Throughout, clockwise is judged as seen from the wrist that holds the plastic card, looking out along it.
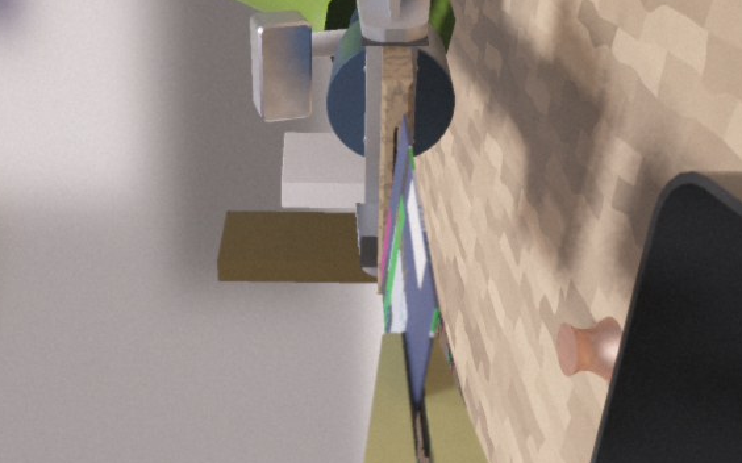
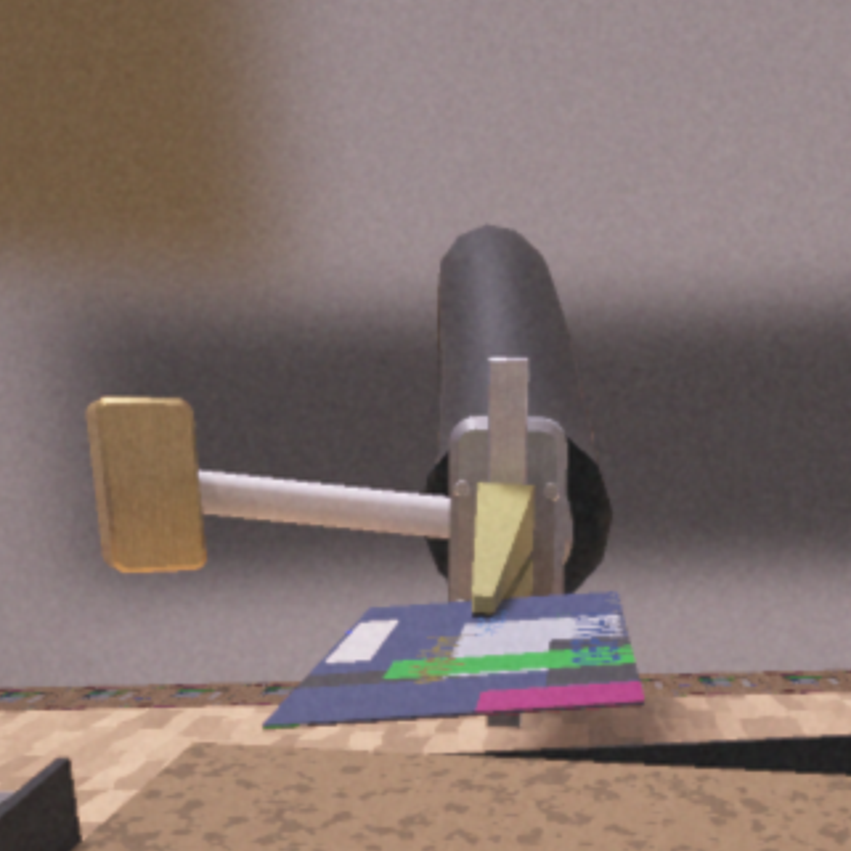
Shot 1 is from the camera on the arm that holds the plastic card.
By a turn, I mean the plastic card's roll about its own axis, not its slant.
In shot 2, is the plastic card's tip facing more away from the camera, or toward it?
Toward
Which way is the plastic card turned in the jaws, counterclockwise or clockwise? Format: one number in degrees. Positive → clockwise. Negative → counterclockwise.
6
